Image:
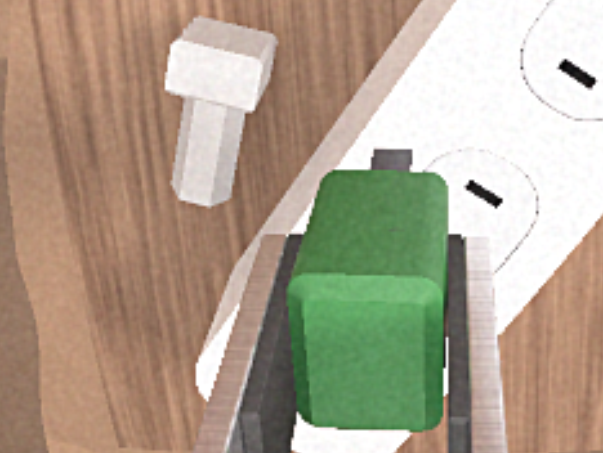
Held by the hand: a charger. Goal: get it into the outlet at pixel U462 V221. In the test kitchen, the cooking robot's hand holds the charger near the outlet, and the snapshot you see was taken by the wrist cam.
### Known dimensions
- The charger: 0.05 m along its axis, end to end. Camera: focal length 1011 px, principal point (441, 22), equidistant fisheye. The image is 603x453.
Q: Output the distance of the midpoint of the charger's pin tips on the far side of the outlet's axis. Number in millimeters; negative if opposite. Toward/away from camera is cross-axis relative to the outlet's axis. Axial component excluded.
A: -8

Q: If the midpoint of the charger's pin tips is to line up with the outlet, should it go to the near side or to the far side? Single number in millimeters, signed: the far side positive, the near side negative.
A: 8

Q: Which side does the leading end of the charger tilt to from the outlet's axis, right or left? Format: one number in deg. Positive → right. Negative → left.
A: 1

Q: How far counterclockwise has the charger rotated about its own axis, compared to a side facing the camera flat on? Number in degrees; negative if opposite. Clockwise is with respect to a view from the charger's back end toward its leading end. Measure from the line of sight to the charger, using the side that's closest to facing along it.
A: 9

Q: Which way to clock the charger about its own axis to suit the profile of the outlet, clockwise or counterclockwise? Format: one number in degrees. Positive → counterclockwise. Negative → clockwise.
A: -34

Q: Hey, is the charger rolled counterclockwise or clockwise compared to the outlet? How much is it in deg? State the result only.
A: 34 deg counterclockwise

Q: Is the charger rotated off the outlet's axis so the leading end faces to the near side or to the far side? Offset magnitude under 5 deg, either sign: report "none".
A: none
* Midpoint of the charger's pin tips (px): (394, 186)
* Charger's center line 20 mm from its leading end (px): (384, 247)
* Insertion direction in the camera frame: [0.01, -0.29, 0.96]
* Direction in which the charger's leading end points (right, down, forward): [0.03, -0.30, 0.95]
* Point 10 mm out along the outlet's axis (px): (463, 249)
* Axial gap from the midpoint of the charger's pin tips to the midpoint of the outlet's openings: 5 mm
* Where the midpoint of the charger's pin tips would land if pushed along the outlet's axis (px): (395, 174)
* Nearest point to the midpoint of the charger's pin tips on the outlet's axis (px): (462, 234)
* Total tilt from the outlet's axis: 1 deg
